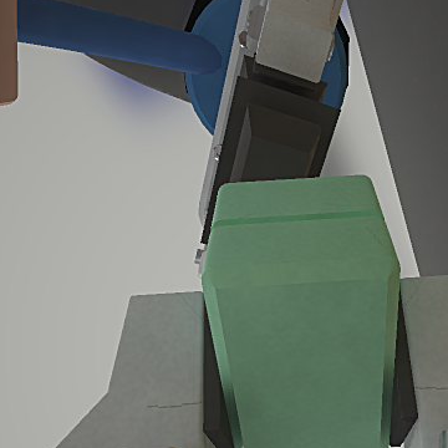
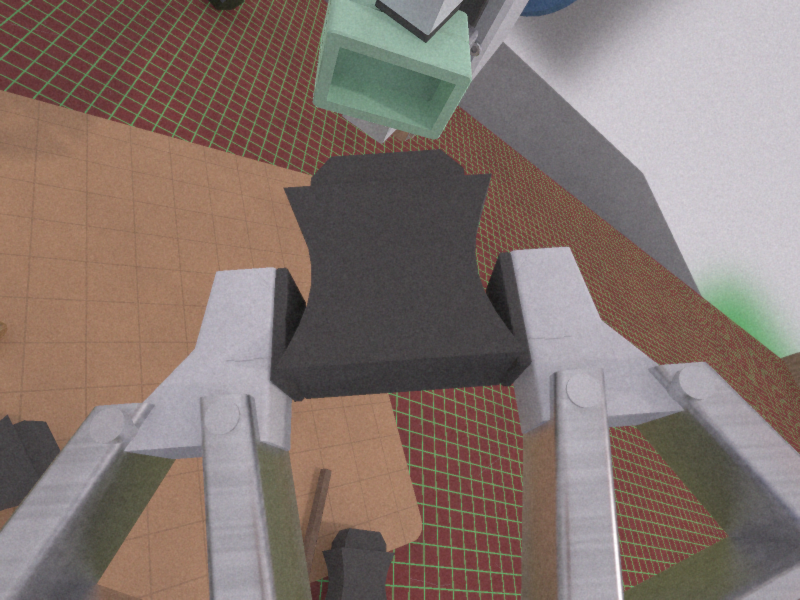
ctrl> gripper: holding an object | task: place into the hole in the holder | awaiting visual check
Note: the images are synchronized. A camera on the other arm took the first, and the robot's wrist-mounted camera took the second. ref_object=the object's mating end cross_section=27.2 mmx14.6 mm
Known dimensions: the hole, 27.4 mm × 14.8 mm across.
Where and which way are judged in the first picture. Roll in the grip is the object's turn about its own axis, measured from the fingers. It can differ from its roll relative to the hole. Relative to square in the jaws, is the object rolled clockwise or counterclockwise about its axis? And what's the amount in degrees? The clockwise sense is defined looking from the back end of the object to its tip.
0.0°
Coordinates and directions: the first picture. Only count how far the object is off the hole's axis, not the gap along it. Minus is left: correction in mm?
5.8 mm
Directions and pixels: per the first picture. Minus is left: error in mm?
-5.8 mm
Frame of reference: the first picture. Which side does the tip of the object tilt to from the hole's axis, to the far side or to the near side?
Near side
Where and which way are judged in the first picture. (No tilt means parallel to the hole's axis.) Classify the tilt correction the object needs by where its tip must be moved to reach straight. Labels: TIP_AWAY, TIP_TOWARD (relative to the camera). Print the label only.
TIP_AWAY
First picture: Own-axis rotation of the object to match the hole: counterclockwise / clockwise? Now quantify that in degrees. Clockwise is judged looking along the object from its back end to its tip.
20.5° clockwise
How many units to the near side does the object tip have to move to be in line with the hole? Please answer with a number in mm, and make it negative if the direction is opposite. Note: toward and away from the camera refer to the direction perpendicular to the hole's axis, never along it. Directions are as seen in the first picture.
-1.3
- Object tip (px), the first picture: [266, 197]
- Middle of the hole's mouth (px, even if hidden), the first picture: [301, 283]
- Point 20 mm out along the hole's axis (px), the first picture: [297, 224]
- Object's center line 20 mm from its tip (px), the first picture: [266, 166]
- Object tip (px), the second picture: [387, 172]
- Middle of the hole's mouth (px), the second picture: [389, 92]
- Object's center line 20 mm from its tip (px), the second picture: [393, 260]
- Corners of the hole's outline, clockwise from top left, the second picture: [339, 46], [456, 84], [431, 130], [326, 100]
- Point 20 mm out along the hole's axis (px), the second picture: [387, 158]
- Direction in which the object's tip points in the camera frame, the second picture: [-0.07, -0.91, 0.40]
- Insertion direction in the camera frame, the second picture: [0.01, -0.91, 0.42]
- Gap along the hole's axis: 28.9 mm
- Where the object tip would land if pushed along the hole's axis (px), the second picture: [390, 70]
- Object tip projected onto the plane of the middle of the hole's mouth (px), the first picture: [263, 276]
